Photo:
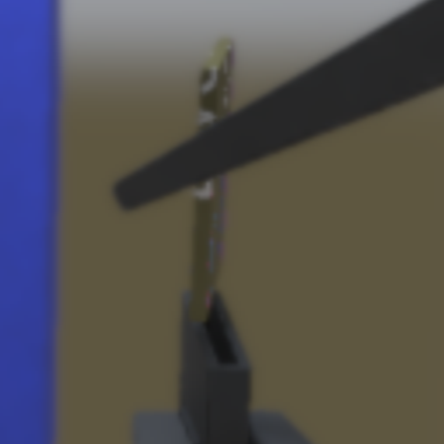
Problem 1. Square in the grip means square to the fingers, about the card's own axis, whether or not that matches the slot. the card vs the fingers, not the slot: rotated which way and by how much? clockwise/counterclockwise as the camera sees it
counterclockwise, 25°
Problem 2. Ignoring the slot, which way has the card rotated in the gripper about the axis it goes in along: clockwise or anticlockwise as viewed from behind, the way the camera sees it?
anticlockwise
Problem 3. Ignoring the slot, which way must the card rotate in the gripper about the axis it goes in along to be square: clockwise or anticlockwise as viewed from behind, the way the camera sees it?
clockwise
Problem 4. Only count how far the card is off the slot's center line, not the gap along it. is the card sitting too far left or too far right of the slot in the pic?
too far left
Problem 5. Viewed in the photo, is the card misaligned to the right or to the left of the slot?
Left
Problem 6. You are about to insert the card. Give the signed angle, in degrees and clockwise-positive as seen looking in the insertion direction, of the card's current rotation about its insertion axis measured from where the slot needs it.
+14°
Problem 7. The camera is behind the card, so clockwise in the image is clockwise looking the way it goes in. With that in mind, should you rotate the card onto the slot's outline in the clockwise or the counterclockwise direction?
Rotate it in the counterclockwise direction.
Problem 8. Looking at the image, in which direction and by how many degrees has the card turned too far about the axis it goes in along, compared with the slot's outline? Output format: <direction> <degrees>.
clockwise 14
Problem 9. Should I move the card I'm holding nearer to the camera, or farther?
I should move it nearer.
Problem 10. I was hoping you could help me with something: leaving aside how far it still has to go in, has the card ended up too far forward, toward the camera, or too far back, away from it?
back
